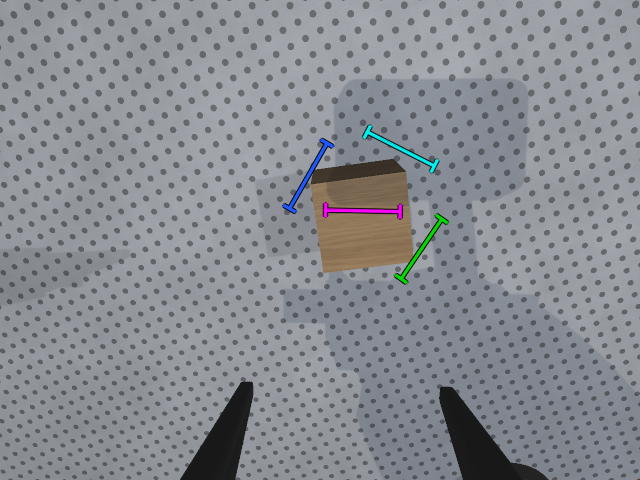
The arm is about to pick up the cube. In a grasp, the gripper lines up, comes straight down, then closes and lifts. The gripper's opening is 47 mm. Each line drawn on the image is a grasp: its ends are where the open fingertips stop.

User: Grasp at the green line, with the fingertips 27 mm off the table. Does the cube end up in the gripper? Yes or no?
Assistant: No
